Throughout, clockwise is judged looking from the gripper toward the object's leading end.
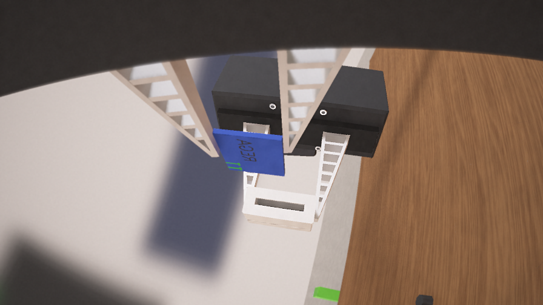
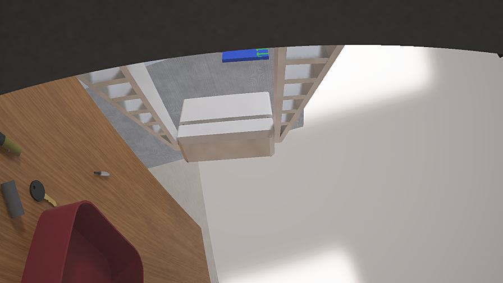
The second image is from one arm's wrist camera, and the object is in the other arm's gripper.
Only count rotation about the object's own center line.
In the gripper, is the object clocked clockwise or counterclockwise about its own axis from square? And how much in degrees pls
11° clockwise
